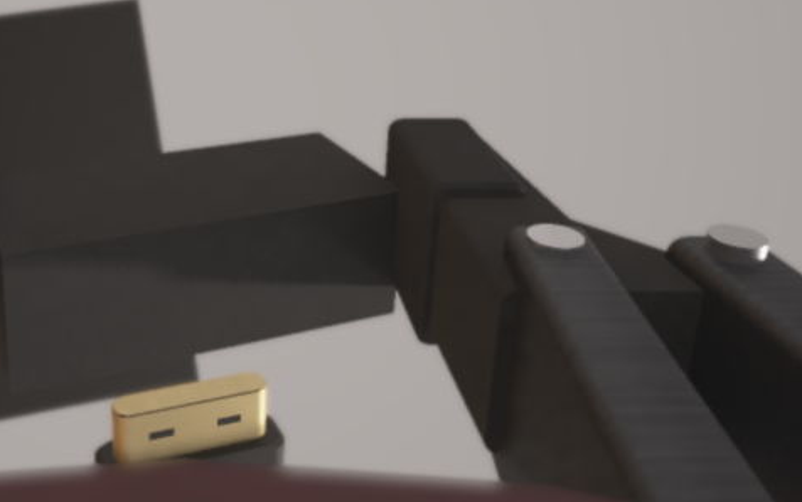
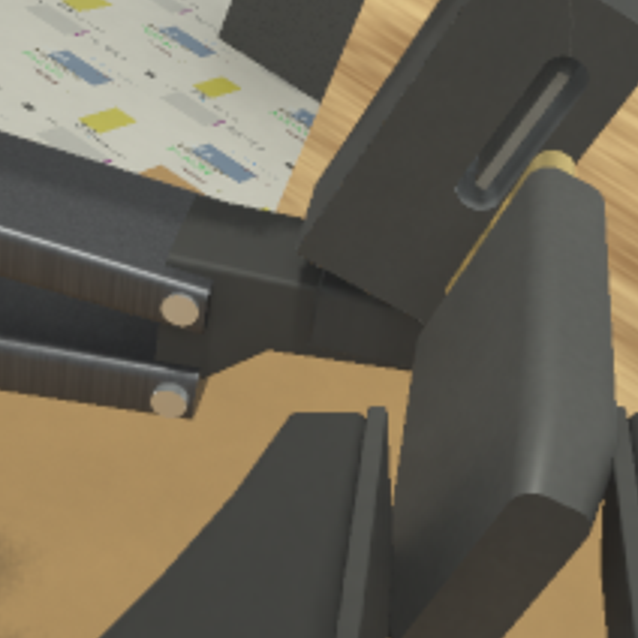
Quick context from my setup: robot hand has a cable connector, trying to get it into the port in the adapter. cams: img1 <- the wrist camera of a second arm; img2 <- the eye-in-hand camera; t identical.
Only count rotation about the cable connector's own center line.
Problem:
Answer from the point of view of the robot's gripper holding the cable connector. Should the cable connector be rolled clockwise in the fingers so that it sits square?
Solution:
no

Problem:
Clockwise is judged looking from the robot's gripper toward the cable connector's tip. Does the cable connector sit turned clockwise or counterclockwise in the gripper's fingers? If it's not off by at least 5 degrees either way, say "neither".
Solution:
clockwise

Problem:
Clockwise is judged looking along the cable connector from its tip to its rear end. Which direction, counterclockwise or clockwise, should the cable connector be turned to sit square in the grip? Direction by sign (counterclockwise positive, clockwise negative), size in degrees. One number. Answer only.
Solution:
-30

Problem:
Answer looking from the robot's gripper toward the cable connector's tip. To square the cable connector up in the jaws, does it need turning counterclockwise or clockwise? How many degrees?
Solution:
30 degrees counterclockwise
